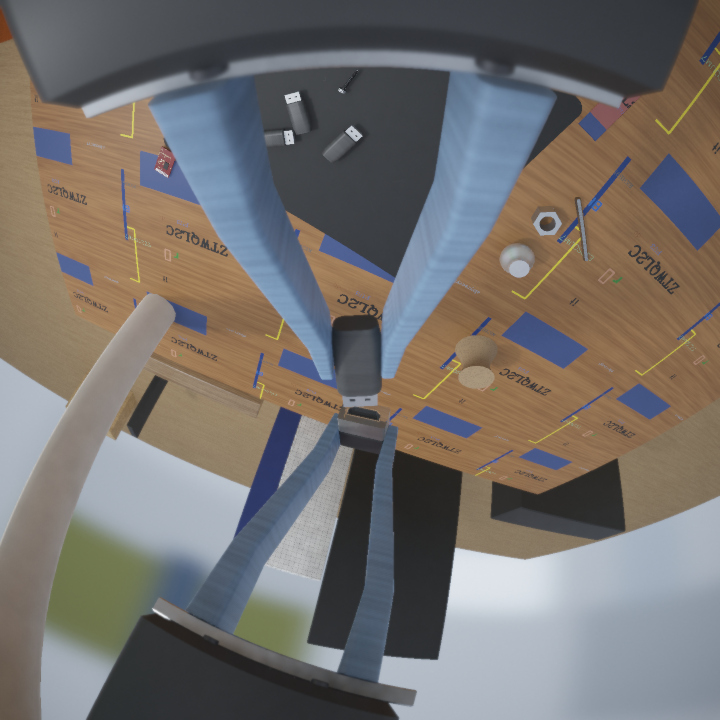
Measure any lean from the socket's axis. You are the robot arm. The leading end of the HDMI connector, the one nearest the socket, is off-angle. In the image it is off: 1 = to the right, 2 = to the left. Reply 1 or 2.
1
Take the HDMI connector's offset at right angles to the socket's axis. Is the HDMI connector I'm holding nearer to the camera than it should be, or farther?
It's nearer than it should be.
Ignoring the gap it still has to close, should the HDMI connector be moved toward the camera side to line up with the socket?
No
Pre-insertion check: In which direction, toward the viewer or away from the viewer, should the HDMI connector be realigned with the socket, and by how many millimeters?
Away from the viewer, 1 mm
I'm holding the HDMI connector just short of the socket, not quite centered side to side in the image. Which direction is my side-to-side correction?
Rightward.
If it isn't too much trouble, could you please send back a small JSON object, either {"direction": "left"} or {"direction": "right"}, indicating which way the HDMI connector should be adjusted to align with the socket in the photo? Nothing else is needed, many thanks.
{"direction": "right"}
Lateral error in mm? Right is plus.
-2 mm
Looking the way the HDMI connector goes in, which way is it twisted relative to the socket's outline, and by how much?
Counterclockwise, 17°
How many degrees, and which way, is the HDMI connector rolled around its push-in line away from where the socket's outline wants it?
17° counterclockwise.
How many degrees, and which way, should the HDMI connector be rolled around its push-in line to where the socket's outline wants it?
17° clockwise.
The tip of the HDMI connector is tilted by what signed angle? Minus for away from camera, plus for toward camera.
+4°
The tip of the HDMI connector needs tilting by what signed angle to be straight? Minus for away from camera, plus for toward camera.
-4°
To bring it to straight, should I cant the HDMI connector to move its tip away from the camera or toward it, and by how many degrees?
Tip away from the camera, 4°
